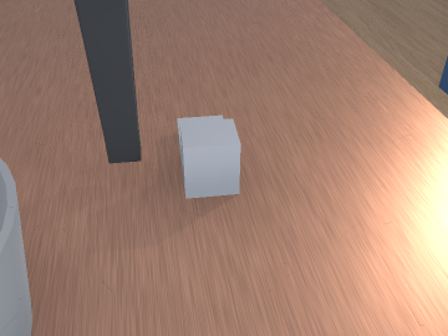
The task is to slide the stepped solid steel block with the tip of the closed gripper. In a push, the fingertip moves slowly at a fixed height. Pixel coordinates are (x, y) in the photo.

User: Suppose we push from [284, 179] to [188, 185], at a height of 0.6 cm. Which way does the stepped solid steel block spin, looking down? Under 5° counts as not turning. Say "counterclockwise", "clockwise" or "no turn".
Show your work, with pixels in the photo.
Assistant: In the photo, it goes mostly left.
The center of mass is at [207, 152]. Projected to the push's height, it's at [207, 161].
The push's line passes below the center of mass.
Pushing left, below the center of mass, turns it clockwise.
Answer: clockwise
